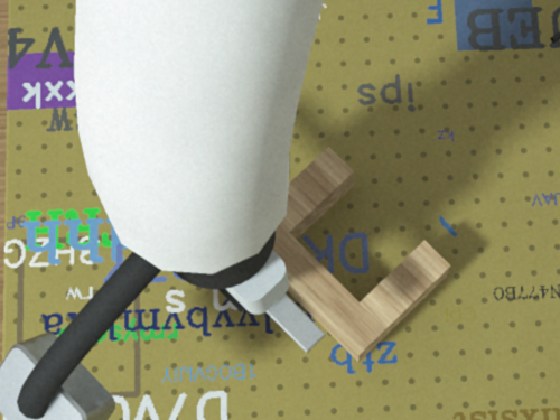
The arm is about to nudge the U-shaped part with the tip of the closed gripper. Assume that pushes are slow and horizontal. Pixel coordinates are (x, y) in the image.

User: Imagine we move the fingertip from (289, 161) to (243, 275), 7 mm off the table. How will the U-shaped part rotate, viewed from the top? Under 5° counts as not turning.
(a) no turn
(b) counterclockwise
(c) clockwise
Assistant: b

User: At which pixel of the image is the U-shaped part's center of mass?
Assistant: (334, 263)

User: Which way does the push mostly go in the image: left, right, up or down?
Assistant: down
